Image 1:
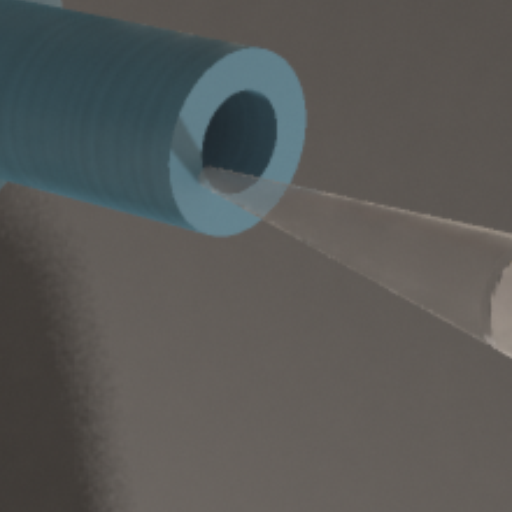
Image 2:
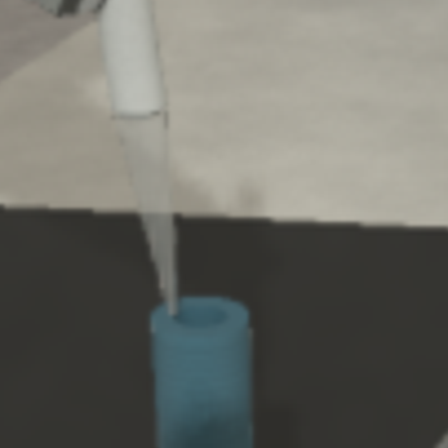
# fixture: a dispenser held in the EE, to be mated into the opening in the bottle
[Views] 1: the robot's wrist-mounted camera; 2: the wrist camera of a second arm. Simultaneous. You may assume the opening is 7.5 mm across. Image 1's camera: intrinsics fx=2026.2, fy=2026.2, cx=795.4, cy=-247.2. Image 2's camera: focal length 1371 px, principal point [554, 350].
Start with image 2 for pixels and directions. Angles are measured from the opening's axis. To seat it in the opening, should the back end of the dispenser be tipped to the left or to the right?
right
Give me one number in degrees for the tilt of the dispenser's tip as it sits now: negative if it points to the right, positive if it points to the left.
-6°
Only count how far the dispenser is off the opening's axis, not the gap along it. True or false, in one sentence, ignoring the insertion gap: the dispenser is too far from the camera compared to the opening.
True, it is too far from the camera.
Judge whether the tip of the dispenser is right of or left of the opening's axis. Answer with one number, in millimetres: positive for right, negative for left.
-4
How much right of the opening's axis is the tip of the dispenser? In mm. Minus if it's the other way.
-4
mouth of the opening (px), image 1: [240, 141]
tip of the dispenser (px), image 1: [206, 176]
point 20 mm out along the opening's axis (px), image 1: [461, 193]
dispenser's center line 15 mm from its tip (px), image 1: [357, 233]
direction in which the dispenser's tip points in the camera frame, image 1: [-0.82, -0.14, 0.55]
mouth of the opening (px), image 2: [200, 316]
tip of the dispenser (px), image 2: [173, 313]
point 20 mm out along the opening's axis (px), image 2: [195, 182]
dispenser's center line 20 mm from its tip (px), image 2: [151, 179]
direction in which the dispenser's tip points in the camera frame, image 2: [0.02, 0.89, 0.46]
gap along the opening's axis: 0 mm
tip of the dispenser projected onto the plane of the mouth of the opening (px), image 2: [173, 314]
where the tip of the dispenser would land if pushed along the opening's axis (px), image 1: [204, 175]
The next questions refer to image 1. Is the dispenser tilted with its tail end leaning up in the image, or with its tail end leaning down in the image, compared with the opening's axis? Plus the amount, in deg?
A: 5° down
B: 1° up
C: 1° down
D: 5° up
A
